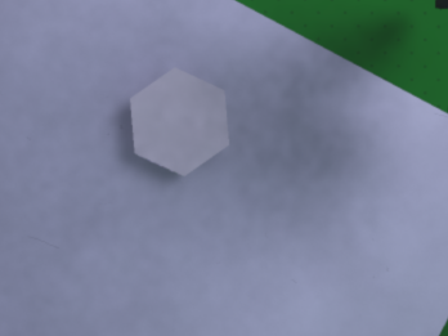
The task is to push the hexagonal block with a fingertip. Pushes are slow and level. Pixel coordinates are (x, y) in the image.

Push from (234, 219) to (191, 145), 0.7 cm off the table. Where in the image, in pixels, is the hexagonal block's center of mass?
(178, 123)

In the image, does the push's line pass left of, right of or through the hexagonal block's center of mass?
Through it

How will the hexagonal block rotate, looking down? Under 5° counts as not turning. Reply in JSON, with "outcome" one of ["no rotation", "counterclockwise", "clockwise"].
{"outcome": "no rotation"}
